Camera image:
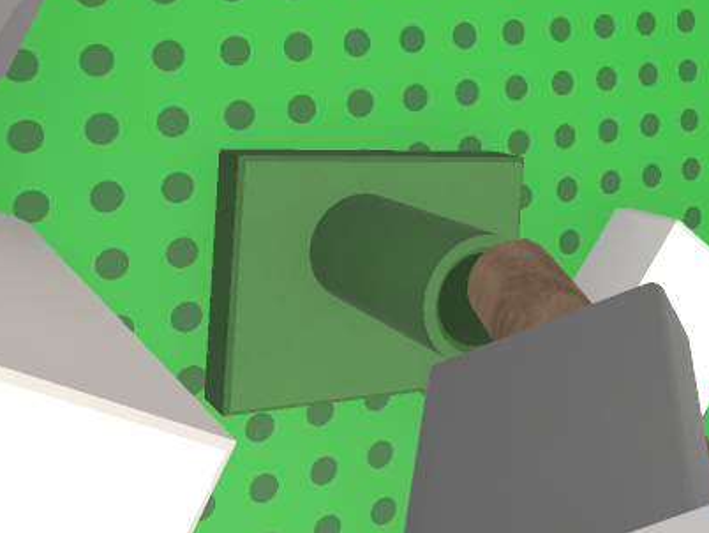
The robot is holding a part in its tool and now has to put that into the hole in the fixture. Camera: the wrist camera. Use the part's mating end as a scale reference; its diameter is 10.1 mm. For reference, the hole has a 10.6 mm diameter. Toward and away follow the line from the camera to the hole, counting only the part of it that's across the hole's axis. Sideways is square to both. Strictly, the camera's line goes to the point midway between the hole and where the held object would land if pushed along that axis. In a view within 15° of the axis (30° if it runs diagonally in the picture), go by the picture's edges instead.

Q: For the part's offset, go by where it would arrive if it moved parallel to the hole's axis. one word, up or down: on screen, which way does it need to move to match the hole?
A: down
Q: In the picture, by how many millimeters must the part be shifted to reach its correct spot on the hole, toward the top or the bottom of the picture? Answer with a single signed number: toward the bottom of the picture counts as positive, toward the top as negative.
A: +3.0 mm
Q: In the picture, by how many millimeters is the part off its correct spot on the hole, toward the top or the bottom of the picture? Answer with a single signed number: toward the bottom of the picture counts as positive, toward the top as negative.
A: -3.0 mm
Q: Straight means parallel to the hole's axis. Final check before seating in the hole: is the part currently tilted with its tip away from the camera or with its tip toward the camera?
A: It is tilted with its tip 6° away from the camera.
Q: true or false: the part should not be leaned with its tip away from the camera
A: true
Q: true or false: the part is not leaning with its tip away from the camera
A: false
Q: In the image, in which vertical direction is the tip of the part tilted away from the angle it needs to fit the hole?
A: Up
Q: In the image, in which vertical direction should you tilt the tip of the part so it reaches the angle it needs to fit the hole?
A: Down
